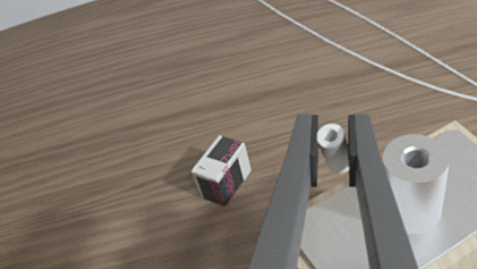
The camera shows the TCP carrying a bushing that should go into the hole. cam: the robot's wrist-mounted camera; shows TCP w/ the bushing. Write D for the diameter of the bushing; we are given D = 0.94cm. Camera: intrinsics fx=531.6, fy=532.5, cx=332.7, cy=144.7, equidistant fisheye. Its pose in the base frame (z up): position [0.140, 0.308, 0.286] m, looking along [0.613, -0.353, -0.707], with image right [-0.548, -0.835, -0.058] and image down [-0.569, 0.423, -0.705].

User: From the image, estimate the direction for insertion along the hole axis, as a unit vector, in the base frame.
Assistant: [0.00, 0.00, -1.00]
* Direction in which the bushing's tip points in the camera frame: [0.17, 0.51, 0.84]
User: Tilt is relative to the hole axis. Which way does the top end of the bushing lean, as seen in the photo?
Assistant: Left
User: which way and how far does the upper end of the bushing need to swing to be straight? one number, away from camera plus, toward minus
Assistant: +14.0°
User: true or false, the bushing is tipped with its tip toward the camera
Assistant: false
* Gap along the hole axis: 7 mm
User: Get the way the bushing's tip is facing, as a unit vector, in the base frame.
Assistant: [0.13, -0.23, -0.97]
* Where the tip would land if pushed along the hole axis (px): (340, 174)
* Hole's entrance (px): (416, 157)
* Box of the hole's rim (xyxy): [403, 148, 429, 167]
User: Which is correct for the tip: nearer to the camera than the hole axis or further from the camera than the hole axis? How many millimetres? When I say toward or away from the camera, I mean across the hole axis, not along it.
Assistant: Nearer, 9 mm
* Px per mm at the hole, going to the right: 2.6
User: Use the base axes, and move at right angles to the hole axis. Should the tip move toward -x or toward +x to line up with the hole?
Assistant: -x
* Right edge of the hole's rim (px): (429, 157)
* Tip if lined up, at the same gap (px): (417, 145)
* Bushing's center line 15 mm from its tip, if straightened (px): (337, 132)
